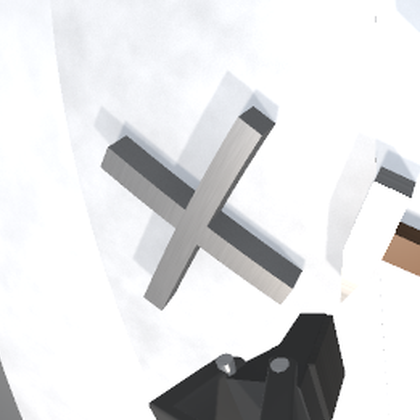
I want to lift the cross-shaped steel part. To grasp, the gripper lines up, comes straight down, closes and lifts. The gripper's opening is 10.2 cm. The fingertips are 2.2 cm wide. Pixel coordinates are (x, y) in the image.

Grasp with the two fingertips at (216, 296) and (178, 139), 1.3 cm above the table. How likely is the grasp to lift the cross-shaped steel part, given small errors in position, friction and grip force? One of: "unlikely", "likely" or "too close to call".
likely
